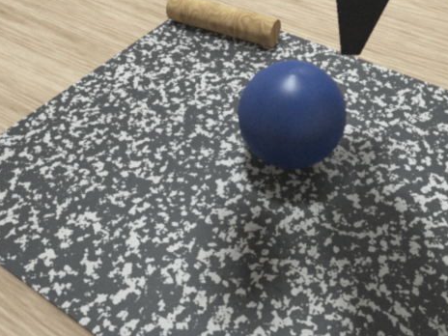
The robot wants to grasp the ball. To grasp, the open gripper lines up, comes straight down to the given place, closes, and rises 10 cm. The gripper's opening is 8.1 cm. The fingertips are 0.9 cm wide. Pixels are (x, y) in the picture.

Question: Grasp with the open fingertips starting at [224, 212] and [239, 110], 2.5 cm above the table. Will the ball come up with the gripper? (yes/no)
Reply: no
